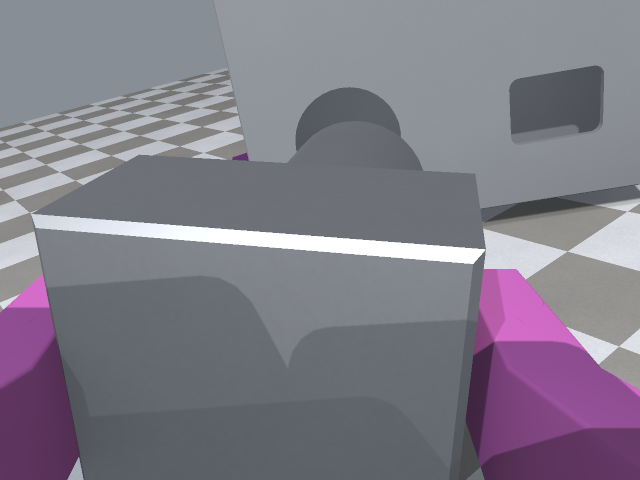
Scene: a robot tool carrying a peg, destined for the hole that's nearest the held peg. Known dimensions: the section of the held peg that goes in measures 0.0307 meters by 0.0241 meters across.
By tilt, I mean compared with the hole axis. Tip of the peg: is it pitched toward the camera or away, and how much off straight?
Away, 3°
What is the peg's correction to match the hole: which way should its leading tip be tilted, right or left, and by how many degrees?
Left, 11 degrees
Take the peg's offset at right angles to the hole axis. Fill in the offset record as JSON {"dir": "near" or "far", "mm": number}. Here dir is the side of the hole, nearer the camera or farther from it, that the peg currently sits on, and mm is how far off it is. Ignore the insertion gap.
{"dir": "near", "mm": 1.4}
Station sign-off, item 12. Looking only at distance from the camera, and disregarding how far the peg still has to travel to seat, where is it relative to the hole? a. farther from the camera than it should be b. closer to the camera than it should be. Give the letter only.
b
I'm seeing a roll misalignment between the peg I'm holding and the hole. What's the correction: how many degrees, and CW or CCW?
10° CCW
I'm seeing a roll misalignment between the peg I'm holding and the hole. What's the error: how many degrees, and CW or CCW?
10° CW
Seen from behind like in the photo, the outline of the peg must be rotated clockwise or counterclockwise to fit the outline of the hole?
counterclockwise
